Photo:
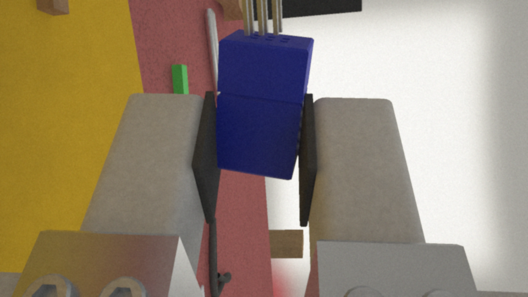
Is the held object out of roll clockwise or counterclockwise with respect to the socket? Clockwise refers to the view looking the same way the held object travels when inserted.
Clockwise

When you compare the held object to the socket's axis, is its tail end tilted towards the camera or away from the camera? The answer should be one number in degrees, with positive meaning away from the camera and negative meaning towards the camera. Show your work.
If it were straight, the held object would be seen about 80° from end-on
It's seen about 82° from end-on
Its tail end leans 82 - 80 = 2° away from the camera, so its tip points towards the camera
So: 2

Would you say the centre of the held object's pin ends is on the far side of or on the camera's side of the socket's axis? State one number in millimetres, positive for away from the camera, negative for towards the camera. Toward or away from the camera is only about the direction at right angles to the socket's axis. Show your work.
Tip at (263, 33), socket at (269, 38)
Gap along the axis ≈ 0.6 mm
Pushed straight in, it lands at (263, 37)
Its miss has a component of 0.4 px away from the camera
Scale that way ≈ 1.07 px/mm
Offset = 0.4 / 1.07 = 0.4 mm
So: 0.4

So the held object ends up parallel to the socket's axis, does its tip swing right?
No
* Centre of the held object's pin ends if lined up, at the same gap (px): (270, 34)
